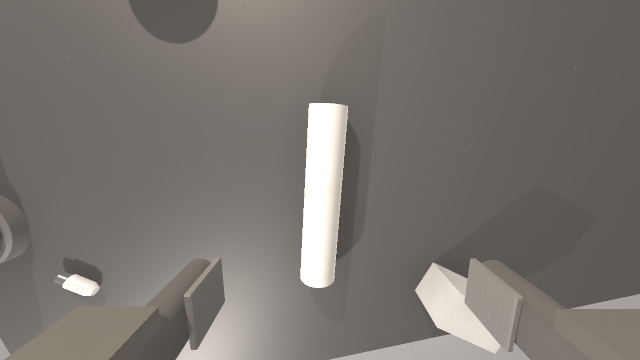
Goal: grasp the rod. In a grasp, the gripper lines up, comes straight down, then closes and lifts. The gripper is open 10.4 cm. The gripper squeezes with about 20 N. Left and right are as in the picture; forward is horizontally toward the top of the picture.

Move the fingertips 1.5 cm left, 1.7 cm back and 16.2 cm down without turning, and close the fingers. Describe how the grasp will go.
It's held firmly, and lifts cleanly.

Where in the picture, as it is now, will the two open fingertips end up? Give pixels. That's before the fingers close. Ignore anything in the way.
(270, 204) and (362, 205)

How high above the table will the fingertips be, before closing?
1.5 cm

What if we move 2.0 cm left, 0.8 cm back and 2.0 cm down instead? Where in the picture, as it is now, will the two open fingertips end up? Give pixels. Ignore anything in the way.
(203, 269) and (402, 270)

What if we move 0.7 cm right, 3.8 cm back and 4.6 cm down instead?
(268, 288) and (427, 289)

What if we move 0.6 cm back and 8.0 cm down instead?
(266, 222) and (402, 223)

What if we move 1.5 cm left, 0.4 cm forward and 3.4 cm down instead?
(220, 237) and (403, 237)

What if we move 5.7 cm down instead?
(258, 227) and (414, 227)

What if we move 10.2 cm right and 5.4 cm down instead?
(413, 229) and (573, 229)

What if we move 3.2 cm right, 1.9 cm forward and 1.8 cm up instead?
(292, 261) and (604, 262)

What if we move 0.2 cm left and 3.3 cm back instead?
(225, 343) and (454, 345)
